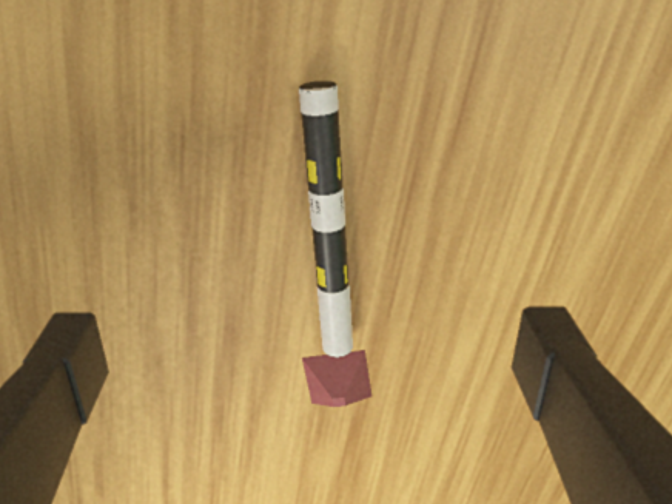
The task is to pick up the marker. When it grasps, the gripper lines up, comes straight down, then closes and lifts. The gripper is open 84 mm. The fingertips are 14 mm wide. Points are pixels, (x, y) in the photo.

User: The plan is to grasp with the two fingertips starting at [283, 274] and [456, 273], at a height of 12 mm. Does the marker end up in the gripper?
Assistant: No.
